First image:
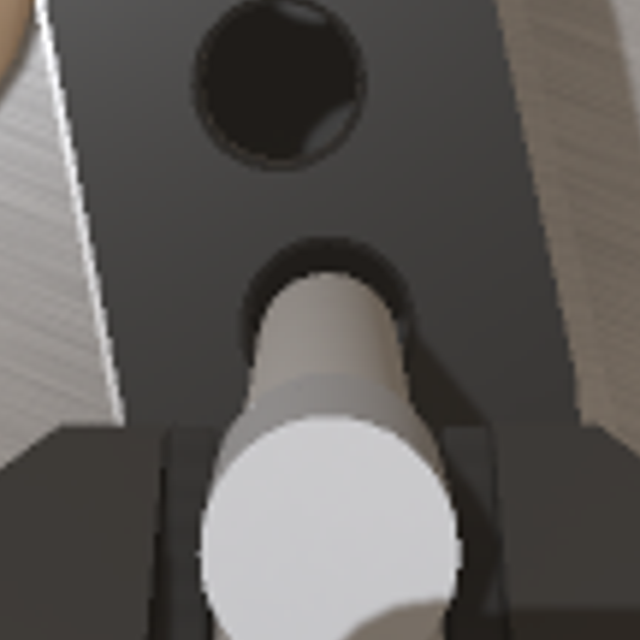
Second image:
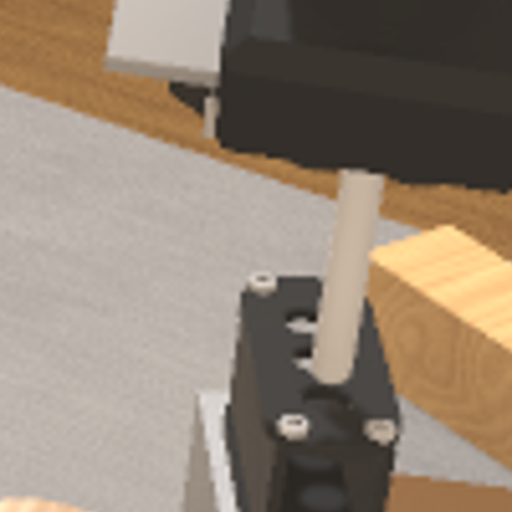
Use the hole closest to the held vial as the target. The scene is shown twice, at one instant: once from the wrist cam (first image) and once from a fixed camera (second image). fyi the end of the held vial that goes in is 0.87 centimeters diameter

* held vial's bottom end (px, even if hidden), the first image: (328, 336)
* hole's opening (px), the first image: (328, 326)
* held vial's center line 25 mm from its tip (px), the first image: (328, 394)
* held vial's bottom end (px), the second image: (329, 381)
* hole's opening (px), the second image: (326, 397)
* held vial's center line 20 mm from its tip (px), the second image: (342, 298)
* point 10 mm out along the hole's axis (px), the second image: (333, 356)
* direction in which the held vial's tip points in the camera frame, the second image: [-0.11, 0.79, 0.60]
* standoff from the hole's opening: 3.9 mm
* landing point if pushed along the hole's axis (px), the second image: (326, 397)
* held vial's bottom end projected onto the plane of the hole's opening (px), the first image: (328, 328)
